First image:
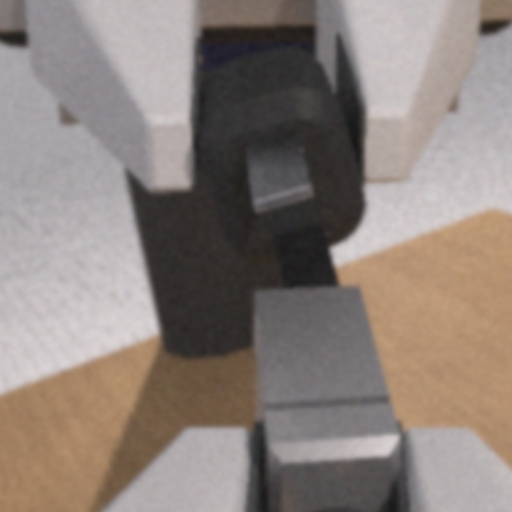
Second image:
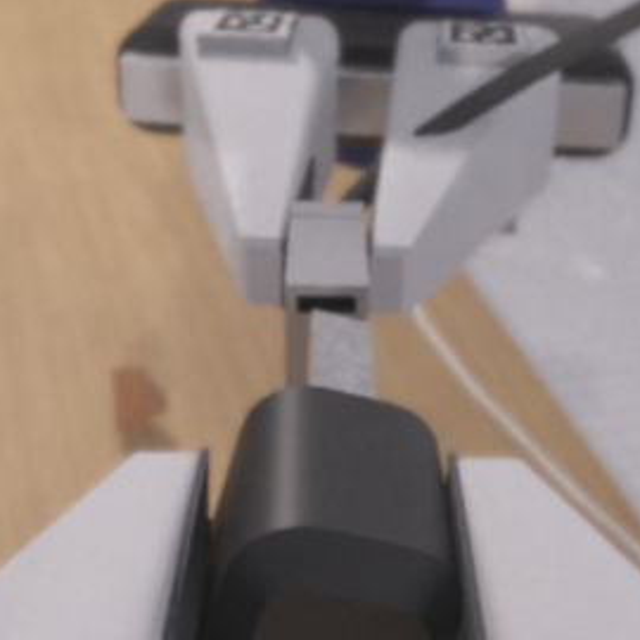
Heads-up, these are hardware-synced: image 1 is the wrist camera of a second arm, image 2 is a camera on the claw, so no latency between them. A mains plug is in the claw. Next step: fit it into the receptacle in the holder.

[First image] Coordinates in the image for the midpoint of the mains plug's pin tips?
(299, 251)
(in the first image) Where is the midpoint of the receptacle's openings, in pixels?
(307, 370)
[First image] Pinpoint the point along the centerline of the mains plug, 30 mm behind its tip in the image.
(277, 147)
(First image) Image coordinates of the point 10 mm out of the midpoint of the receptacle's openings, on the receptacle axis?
(299, 317)
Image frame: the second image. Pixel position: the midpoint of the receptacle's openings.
(325, 349)
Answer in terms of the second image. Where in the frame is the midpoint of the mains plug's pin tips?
(322, 369)
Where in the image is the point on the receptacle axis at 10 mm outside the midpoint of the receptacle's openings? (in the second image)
(325, 399)
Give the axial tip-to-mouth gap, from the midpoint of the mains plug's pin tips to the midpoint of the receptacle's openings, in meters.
0.0131 m
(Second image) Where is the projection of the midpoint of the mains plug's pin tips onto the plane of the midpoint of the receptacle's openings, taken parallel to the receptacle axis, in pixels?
(324, 306)
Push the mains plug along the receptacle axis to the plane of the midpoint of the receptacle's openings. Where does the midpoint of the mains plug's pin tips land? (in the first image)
(310, 314)
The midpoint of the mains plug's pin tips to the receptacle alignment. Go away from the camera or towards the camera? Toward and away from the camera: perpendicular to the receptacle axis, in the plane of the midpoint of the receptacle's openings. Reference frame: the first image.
away
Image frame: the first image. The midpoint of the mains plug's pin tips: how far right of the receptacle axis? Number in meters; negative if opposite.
+0.0012
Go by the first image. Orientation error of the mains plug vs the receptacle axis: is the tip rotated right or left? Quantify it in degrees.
right, 1°
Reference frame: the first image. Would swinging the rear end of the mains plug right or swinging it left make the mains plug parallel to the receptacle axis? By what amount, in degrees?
right, 1°
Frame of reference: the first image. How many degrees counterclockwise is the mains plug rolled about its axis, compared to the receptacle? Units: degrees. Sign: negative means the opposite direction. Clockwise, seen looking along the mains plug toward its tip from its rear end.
-15
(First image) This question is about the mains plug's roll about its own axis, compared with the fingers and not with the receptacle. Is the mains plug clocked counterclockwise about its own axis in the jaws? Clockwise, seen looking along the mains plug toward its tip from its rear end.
no
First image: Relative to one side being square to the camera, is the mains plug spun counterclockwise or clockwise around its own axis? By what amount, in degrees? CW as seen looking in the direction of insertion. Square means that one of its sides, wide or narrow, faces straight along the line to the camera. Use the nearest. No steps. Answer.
clockwise, 5°
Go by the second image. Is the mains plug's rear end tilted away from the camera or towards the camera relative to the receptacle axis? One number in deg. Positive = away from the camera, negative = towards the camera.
0
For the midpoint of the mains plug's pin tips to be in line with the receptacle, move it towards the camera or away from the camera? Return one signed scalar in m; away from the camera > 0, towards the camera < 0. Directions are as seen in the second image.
+0.0061
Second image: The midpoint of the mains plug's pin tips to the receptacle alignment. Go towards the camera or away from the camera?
away
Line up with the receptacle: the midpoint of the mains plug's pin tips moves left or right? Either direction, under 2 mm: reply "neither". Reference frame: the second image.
neither
